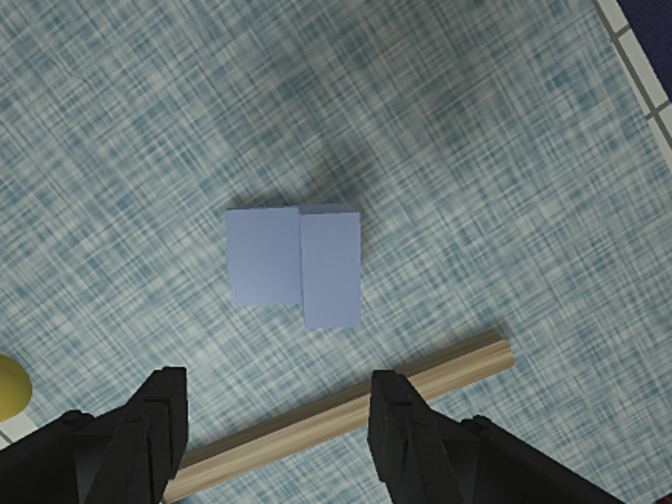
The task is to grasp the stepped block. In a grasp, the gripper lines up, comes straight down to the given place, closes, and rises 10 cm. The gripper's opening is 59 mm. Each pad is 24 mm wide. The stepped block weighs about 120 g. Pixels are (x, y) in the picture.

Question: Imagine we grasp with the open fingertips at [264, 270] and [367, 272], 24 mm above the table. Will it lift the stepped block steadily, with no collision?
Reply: Yes
